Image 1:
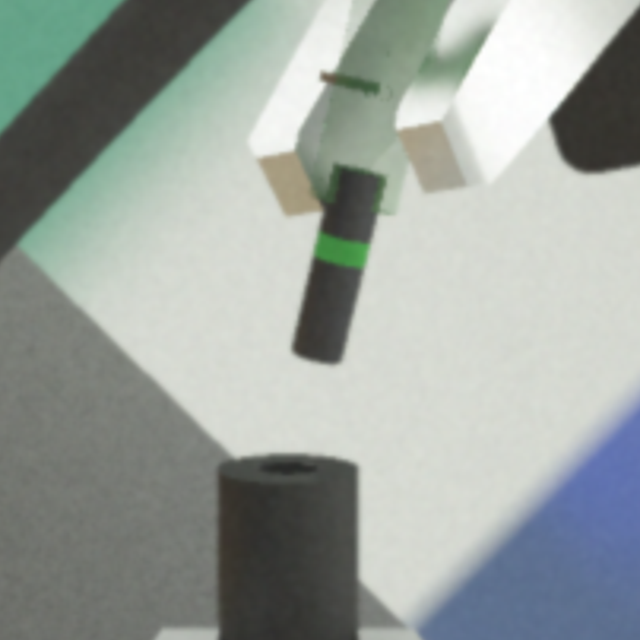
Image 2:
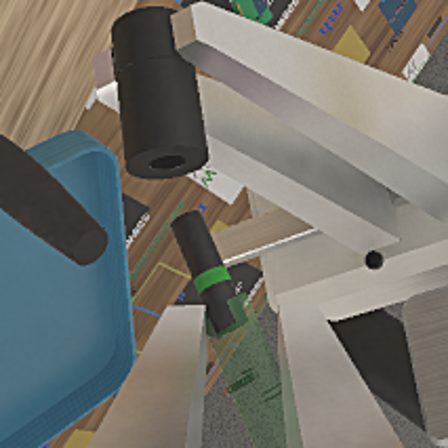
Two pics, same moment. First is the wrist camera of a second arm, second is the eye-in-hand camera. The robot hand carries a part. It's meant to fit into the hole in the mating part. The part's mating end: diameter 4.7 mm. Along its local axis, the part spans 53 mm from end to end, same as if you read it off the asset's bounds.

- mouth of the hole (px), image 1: (288, 467)
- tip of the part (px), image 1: (316, 356)
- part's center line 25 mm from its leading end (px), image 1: (384, 69)
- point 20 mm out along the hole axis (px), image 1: (288, 236)
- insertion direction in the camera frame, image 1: [0.00, 0.99, 0.11]
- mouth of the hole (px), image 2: (167, 163)
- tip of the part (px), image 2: (185, 218)
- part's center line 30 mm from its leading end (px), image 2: (275, 426)
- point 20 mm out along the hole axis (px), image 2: (185, 296)
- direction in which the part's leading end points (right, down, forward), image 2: [-0.42, -0.80, 0.43]
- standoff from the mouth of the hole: 9.6 mm
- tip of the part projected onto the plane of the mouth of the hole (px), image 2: (176, 156)
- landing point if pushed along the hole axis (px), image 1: (315, 465)
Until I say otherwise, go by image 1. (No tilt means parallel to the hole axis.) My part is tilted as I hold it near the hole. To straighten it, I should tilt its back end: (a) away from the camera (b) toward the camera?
a
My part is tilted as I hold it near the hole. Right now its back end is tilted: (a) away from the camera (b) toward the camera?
b
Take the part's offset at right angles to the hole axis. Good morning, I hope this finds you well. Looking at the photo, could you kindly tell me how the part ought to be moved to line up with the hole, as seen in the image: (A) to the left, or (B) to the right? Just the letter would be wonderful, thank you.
A
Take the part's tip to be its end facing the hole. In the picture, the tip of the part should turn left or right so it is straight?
right
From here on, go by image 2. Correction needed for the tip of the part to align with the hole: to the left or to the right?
left
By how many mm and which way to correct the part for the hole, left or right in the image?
1.5 mm left
